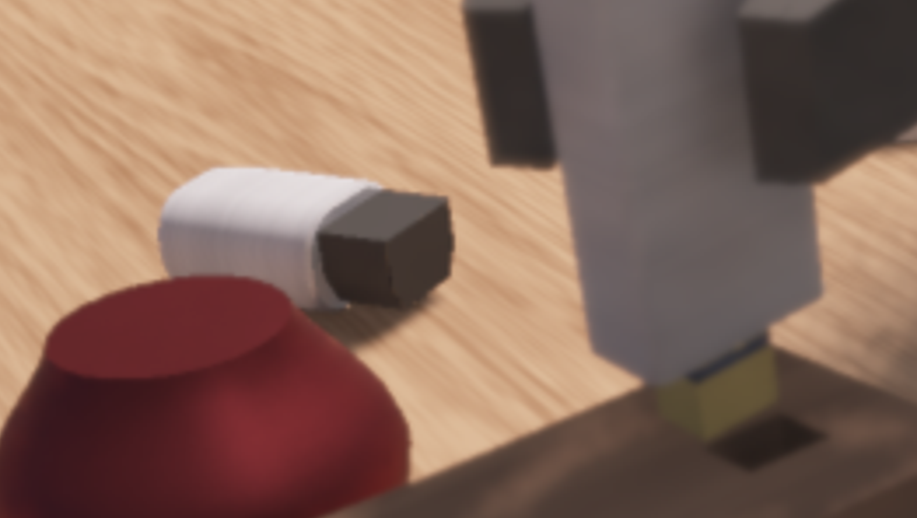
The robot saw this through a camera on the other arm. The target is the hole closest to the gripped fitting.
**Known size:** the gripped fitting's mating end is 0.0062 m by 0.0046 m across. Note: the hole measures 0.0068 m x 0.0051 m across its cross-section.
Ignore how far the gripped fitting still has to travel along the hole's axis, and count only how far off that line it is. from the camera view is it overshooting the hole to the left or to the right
to the left

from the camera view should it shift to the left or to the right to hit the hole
to the right

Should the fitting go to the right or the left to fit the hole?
It should go to the right.

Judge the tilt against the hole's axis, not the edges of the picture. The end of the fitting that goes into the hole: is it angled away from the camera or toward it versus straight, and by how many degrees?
Away from the camera, 7°

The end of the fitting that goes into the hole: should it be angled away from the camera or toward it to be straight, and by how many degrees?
Toward the camera, 7°

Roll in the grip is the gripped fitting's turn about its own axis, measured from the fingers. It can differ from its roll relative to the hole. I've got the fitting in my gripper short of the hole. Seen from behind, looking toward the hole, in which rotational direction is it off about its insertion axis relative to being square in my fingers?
Clockwise

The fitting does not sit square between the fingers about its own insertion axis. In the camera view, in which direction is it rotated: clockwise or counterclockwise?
Clockwise

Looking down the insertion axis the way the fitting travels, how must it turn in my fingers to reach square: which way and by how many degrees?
Counterclockwise, 30 degrees

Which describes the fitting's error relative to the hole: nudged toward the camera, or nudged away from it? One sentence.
It's nudged away from the camera.

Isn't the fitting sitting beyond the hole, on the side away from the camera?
Yes

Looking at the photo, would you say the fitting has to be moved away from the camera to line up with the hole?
No

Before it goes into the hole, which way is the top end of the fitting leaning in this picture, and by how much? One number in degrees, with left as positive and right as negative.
2°

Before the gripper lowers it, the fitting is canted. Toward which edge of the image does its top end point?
Left
